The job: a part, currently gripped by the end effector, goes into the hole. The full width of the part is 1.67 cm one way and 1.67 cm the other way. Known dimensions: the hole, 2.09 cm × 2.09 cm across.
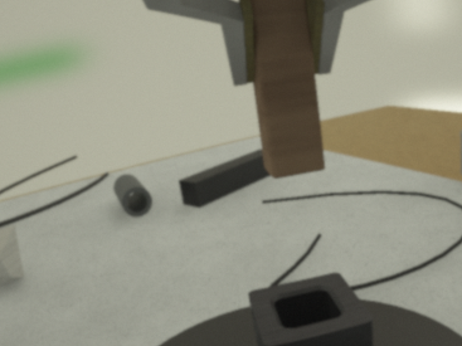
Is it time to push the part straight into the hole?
No. Shift the part 3.4 mm closer to the camera. Then push it straight in.
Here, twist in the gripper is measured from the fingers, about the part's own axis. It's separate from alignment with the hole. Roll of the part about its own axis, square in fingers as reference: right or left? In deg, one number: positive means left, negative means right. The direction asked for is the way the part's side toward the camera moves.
-3
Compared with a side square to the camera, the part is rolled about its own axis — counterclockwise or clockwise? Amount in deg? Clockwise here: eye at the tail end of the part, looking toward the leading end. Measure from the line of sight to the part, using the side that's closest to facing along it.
counterclockwise, 12°
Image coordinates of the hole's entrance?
(306, 305)
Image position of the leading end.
(293, 168)
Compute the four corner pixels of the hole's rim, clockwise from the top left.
(271, 297), (325, 285), (344, 313), (283, 328)
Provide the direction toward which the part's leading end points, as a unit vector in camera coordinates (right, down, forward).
[0.13, 0.96, 0.26]
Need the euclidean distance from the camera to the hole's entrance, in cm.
15.8 cm
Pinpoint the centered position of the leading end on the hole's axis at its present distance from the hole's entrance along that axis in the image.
(290, 171)
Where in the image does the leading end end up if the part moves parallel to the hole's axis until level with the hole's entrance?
(308, 300)
